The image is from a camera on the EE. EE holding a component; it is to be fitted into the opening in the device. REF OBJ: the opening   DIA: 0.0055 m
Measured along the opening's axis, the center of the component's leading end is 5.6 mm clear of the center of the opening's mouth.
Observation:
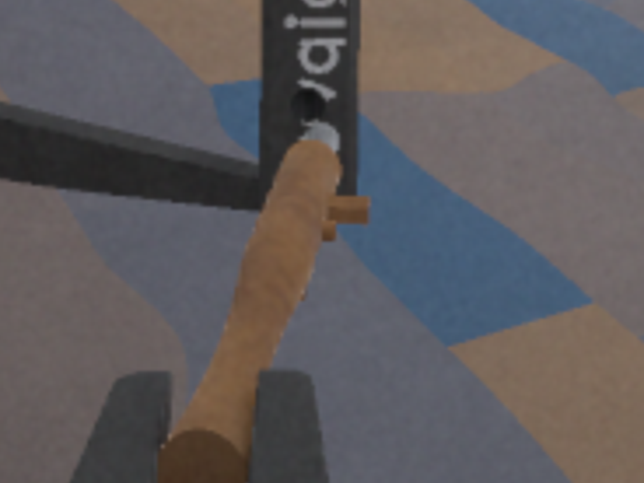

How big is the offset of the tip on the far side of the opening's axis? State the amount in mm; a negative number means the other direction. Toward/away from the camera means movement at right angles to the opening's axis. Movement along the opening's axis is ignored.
3.0
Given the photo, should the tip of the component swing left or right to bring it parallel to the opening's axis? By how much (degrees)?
Left, 8°
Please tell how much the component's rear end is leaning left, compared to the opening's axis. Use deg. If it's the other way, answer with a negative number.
8
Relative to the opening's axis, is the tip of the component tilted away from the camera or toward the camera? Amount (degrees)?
Away, 6°
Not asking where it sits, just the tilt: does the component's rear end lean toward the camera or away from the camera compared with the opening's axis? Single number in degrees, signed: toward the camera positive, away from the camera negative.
6
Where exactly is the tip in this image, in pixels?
[321, 140]
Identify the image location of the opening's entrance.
[308, 105]
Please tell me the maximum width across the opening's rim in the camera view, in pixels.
36 px
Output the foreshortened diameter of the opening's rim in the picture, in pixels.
35 px
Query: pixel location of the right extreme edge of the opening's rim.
[326, 104]
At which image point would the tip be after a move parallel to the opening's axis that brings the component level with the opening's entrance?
[321, 123]
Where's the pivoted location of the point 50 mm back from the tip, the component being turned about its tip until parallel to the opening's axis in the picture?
[322, 356]
